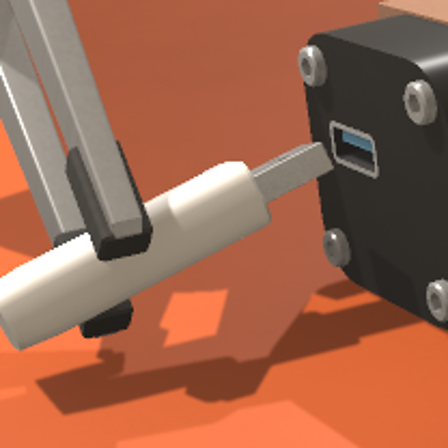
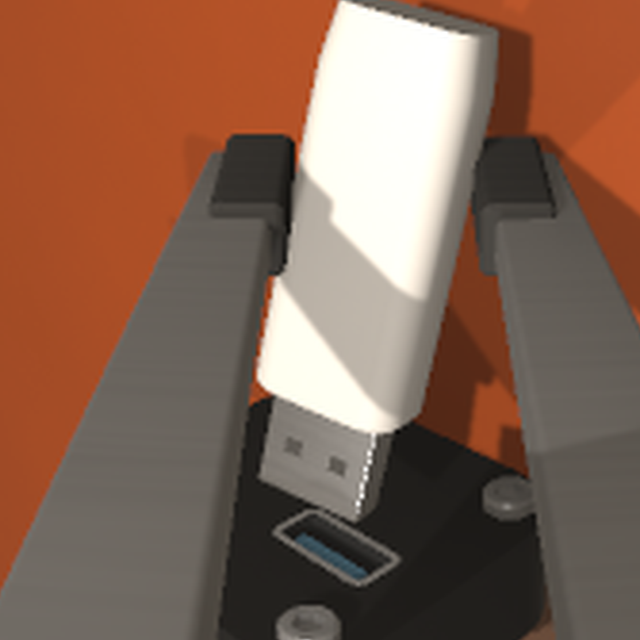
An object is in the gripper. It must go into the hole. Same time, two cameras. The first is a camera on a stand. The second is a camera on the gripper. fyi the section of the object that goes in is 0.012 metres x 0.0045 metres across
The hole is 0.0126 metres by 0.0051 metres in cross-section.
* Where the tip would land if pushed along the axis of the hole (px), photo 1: (357, 145)
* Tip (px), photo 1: (317, 156)
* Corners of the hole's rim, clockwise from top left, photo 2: (278, 531), (313, 512), (394, 559), (359, 582)
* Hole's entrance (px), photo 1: (353, 149)
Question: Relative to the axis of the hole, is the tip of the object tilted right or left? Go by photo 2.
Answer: Left
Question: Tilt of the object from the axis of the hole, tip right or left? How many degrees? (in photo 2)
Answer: Left, 14.5°
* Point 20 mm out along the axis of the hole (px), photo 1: (236, 180)
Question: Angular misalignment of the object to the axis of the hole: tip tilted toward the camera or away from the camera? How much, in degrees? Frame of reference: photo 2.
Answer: Toward, 5.2°
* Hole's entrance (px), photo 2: (335, 545)
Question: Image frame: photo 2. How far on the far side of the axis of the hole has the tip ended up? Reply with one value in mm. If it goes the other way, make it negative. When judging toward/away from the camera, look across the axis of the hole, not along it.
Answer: +0.5
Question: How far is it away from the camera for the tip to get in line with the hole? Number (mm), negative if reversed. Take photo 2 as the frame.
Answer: -0.5
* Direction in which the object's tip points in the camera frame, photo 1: [0.83, -0.48, 0.28]
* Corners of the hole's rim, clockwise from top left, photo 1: (332, 125), (371, 140), (375, 173), (336, 157)
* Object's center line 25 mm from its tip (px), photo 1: (171, 231)
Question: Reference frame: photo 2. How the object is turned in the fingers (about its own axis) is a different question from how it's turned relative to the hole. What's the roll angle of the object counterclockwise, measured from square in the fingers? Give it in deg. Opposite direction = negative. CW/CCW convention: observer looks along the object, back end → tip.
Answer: -27.4
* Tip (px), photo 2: (316, 494)
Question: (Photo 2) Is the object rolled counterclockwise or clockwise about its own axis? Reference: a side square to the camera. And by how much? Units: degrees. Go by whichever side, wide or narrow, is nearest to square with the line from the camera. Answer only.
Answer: Clockwise, 24.1°
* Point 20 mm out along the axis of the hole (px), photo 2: (322, 393)
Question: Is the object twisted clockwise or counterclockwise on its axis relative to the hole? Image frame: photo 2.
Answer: Counterclockwise
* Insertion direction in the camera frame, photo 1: [0.84, -0.28, 0.47]
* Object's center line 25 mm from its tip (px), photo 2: (361, 283)
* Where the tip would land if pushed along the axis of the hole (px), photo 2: (321, 544)
